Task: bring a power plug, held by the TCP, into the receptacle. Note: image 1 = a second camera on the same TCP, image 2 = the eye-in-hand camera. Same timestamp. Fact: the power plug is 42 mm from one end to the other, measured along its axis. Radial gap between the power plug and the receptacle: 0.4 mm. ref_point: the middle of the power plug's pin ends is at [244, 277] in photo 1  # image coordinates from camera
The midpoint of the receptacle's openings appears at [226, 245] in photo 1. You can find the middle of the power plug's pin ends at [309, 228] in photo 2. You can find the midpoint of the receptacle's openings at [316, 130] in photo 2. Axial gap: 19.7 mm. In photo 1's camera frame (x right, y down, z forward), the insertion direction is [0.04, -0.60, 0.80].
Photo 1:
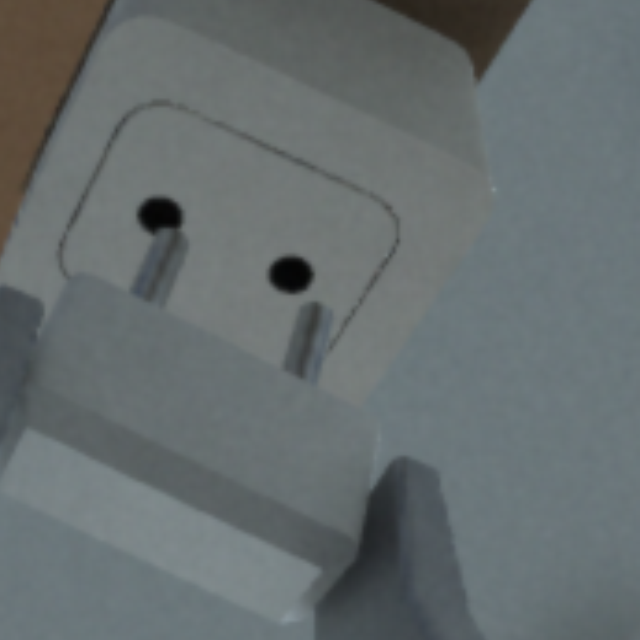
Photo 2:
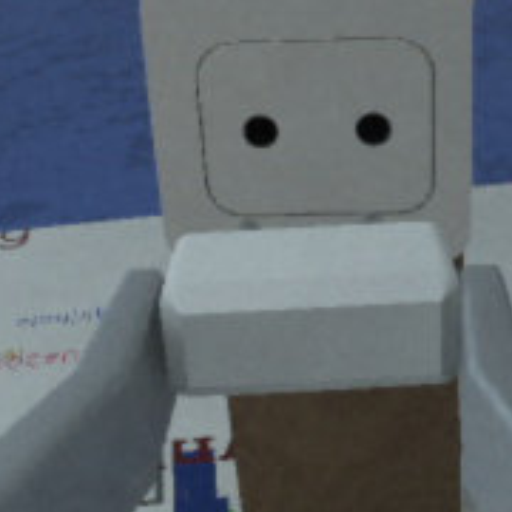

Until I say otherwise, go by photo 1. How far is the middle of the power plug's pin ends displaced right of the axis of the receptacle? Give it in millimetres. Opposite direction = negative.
+2.8
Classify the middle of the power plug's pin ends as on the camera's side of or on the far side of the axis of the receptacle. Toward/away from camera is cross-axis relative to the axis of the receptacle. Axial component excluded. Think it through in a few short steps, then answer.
Photo 1: tip at [244, 277], receptacle at [226, 245]
Photo 2: tip at [309, 228], receptacle at [316, 130]
Let g be the gap along the axis, d the offset away from photo 1's camera, and s the offset to the right in photo 1
s ≈ 2.8 mm
In photo 1 it looks 3.4 mm out along the axis: 0.52 g + 0.86 d - 0.01 s = 3.4
In photo 2 it looks 15.0 mm out along the axis: 0.37 g - 0.78 d + 0.5 s = 15.0
Solving: g = 19.9 mm, d = -8.0 mm
=> Camera's side
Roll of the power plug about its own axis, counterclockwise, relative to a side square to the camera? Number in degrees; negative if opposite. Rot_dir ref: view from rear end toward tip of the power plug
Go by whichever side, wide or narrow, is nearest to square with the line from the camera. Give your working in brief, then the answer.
Across its tip, its midline runs from [156, 232] to [332, 322]
Square to the camera, that would run from [151, 245] to [338, 310]
So it's rolled about 10° clockwise
=> -10
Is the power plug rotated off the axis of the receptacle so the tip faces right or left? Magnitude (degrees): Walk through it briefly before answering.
Tip at [244, 277]
30 mm back along its center line: [185, 447]
If it were straight, that would be at [224, 436]
The difference has a component of 37.5 px left
At about 9.96 px/mm, that's 37.5 / 9.96 = 3.8 mm
Its rear end leans asin(3.8 / 30) = 7° that way, so its tip points right
=> Right, 7°
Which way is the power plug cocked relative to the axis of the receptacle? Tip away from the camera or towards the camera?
Towards
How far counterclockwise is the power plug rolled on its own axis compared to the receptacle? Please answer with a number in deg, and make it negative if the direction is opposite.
0
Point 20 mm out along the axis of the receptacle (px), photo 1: [213, 331]
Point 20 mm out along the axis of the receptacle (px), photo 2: [306, 178]
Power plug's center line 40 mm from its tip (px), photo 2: [312, 338]
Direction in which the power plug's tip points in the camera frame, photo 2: [-0.08, -0.38, 0.92]
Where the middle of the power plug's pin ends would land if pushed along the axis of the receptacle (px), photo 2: [318, 176]
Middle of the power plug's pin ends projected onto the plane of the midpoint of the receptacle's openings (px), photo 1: [255, 196]
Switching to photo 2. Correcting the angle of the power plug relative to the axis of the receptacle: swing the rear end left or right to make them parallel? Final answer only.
Left
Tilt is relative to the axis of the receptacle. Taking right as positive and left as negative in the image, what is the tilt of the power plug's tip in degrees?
-4°
